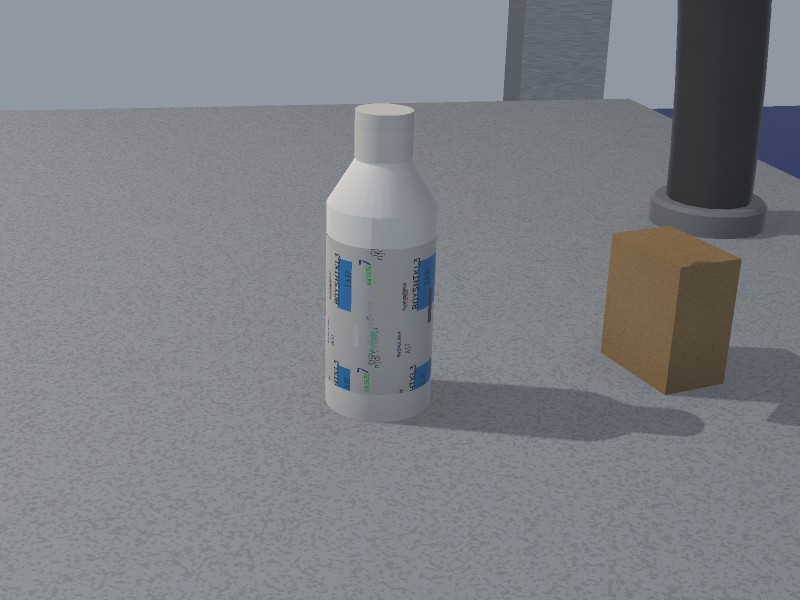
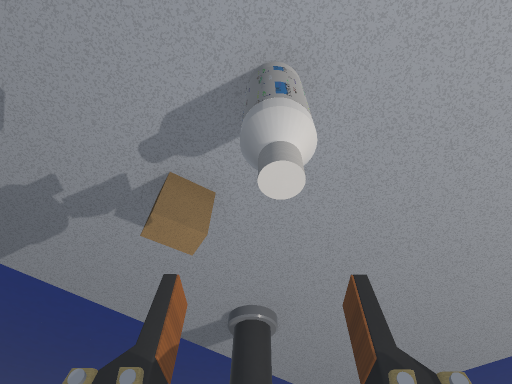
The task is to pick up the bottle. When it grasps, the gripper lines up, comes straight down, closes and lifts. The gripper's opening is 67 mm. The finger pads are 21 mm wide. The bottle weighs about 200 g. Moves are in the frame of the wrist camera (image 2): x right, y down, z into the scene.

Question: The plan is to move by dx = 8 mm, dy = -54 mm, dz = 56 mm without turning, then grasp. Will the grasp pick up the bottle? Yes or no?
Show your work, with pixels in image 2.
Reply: Open fingertips: [219, 170] and [332, 169]
Their height above the table: 143 mm
Way in: clear.
The fingers overlap it by 8 mm from their tips.
Width at the pads: 27 mm
Once gripped, the pads press on it head-on.
Weight: about 200 g
Center of mass: [276, 118], 3 mm horizontally from the middle of where it's gripped
The pads can hold that.
Answer: Yes
